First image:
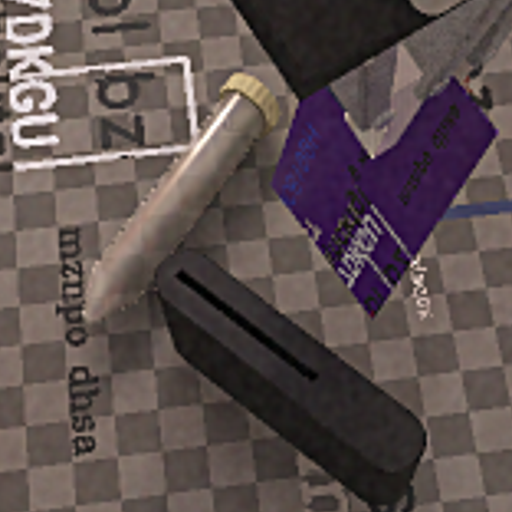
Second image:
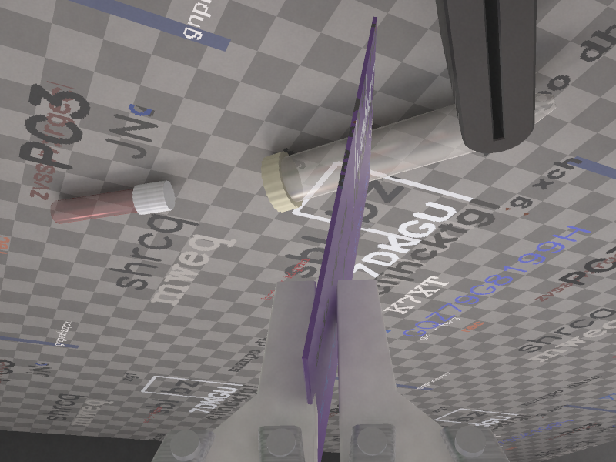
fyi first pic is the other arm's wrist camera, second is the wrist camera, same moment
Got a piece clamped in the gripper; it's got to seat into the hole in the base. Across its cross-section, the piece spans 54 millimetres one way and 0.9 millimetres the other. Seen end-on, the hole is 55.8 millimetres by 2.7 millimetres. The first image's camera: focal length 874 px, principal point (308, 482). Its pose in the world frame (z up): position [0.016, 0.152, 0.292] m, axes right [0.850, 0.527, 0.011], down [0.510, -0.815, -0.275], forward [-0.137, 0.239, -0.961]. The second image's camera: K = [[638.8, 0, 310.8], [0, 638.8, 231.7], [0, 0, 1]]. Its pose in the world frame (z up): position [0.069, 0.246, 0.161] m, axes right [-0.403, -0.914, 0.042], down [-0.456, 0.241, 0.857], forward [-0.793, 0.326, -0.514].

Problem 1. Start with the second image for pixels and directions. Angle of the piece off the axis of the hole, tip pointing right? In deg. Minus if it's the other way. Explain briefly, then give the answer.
Tip at (371, 107)
50 mm back along its center line: (342, 264)
If it were straight, that would be at (391, 279)
The difference has a component of 41.8 px left
At about 4.58 px/mm, that's 41.8 / 4.58 = 9.1 mm
Its back end leans asin(9.1 / 50) = 10° that way, so its tip points right
So: 10
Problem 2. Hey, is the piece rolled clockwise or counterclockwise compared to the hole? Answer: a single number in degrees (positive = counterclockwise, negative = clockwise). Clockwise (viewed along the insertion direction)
-13
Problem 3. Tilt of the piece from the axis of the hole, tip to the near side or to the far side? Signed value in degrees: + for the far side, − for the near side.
9
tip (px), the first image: (321, 251)
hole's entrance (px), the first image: (245, 324)
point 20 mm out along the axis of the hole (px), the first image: (241, 293)
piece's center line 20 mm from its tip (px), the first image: (339, 213)
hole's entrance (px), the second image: (495, 73)
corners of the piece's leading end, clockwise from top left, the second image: (373, 21), (377, 21), (369, 174), (366, 174)
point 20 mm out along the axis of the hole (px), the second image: (511, 134)
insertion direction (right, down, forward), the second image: [-0.04, -0.86, 0.51]
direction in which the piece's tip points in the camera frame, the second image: [0.18, -0.79, 0.59]
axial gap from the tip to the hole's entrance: 5.3 mm
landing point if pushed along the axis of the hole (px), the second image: (369, 92)
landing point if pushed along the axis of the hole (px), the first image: (321, 260)
